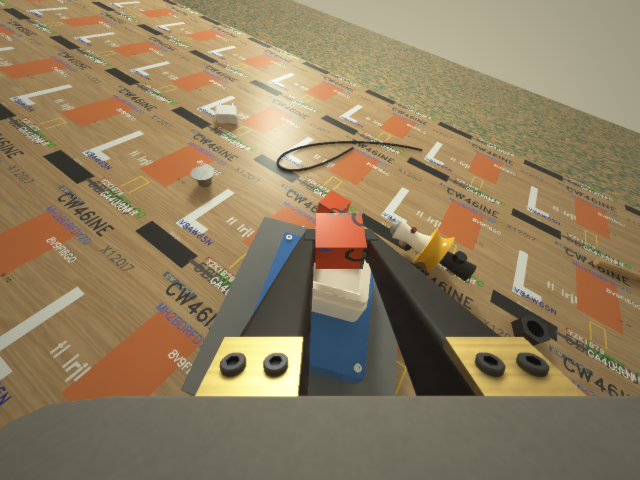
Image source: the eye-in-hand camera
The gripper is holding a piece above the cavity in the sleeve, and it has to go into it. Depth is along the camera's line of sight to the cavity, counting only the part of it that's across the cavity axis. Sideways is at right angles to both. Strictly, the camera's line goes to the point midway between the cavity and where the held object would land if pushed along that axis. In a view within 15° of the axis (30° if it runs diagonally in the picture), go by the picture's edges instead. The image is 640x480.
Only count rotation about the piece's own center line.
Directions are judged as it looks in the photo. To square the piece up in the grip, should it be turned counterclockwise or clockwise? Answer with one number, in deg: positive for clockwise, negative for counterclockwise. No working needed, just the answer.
0.0
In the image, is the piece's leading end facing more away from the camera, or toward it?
away
